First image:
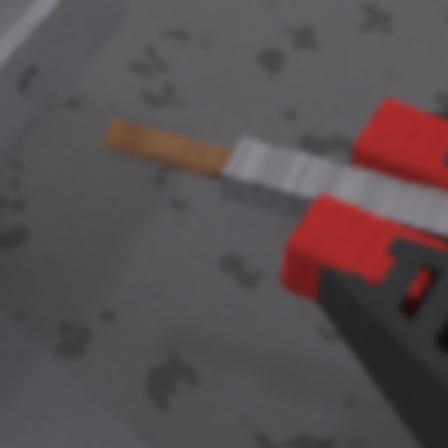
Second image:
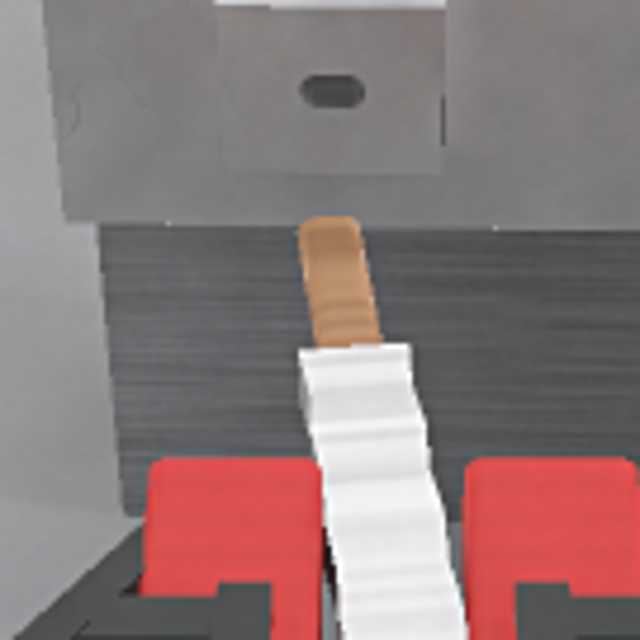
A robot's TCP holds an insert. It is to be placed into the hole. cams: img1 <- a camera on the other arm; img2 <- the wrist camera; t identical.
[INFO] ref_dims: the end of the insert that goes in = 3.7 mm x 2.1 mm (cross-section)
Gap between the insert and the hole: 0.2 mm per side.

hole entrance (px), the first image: (28, 78)
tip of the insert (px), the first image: (110, 133)
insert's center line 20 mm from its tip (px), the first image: (293, 184)
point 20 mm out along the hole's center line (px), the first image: (196, 145)
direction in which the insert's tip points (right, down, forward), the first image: [-0.93, -0.26, 0.28]
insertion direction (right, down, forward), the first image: [-0.86, -0.35, 0.37]
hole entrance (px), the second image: (332, 92)
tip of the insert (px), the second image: (328, 230)
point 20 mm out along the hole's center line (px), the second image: (316, 290)
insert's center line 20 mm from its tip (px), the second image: (367, 450)
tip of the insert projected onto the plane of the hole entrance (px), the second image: (335, 137)
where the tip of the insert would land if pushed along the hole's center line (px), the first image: (29, 101)
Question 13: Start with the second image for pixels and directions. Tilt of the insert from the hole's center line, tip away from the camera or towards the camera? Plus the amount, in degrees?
1° away
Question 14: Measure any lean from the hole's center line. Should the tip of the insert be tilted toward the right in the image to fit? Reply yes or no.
yes
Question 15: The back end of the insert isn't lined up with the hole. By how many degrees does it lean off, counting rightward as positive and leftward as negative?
+8°
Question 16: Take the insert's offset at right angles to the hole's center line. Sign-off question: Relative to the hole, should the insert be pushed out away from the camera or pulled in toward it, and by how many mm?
In toward the camera, 3.3 mm
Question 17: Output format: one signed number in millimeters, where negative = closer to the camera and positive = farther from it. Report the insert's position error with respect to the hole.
3.3
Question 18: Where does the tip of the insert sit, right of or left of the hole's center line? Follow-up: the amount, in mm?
0.4 mm right
